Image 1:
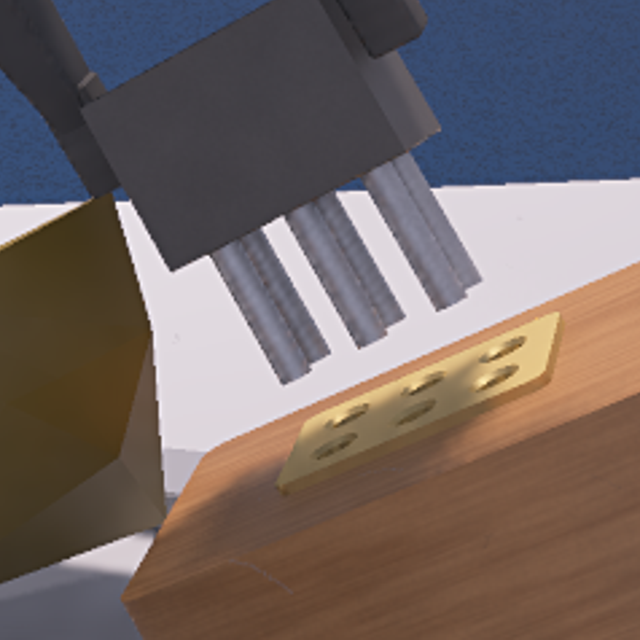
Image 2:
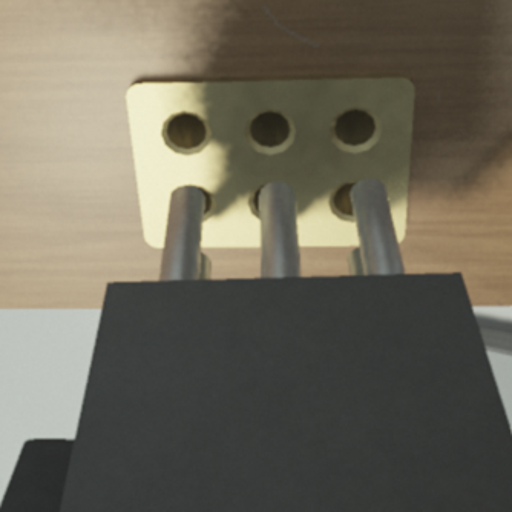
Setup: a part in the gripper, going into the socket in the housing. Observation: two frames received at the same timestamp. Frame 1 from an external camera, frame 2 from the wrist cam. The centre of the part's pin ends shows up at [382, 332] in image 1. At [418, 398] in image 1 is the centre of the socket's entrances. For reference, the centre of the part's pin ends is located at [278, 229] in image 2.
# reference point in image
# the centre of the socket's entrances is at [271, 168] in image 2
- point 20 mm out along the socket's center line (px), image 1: [344, 270]
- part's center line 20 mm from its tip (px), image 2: [283, 347]
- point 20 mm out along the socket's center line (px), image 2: [269, 252]
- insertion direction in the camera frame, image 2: [0.05, -0.47, 0.88]
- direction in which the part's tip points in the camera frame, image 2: [0.02, -0.58, 0.81]
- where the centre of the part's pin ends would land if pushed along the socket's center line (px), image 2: [278, 193]
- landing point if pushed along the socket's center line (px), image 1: [416, 390]
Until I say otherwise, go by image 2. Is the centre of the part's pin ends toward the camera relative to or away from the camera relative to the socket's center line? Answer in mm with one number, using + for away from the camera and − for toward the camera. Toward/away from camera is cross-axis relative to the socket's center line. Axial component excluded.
4.2
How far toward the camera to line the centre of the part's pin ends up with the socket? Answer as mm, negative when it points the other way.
4.2
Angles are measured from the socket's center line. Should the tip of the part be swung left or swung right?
It should be swung right.
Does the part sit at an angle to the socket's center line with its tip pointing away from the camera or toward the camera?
toward
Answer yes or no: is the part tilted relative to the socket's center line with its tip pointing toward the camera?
yes
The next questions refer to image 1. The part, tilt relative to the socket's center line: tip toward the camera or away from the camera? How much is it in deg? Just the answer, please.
8° toward
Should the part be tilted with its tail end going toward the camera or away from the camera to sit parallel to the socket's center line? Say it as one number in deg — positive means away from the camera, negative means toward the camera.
-8
